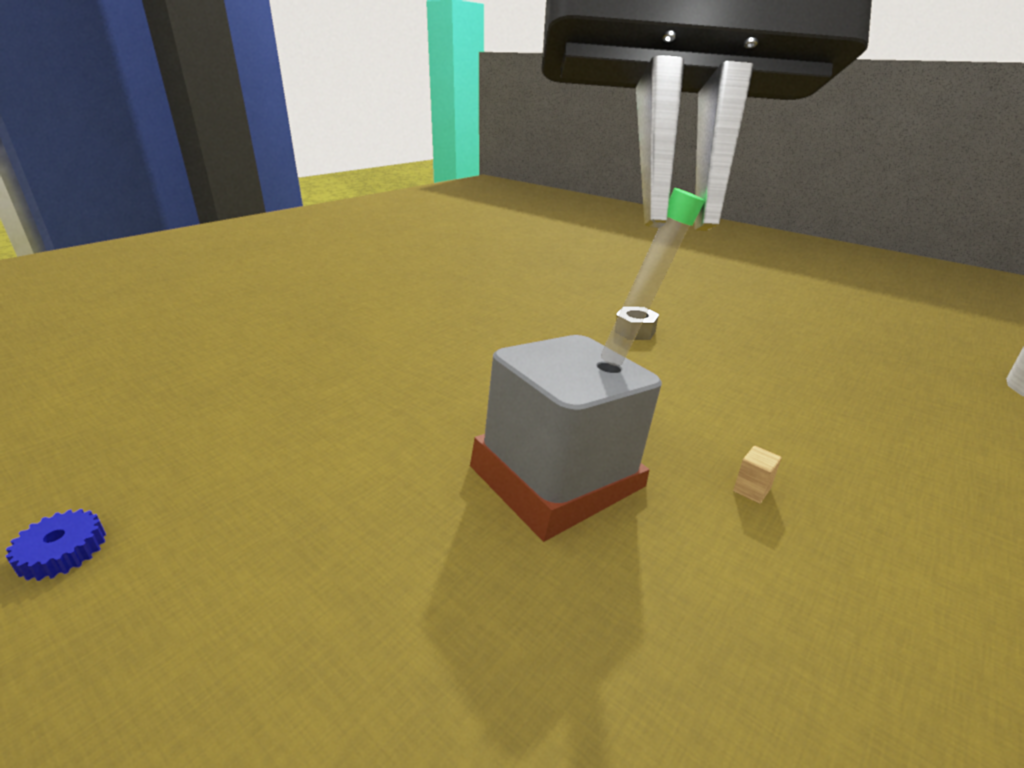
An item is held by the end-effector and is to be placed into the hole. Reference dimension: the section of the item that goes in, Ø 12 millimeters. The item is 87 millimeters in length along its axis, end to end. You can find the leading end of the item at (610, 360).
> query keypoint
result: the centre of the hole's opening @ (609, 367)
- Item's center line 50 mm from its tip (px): (653, 271)
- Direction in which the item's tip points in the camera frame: [-0.32, 0.84, 0.44]
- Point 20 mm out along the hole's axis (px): (616, 331)
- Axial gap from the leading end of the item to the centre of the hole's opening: 4 mm
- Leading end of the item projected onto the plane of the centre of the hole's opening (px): (609, 367)
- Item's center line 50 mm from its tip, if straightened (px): (631, 265)
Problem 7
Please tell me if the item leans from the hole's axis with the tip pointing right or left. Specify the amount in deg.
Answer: Left, 12°
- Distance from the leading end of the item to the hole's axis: 0 mm
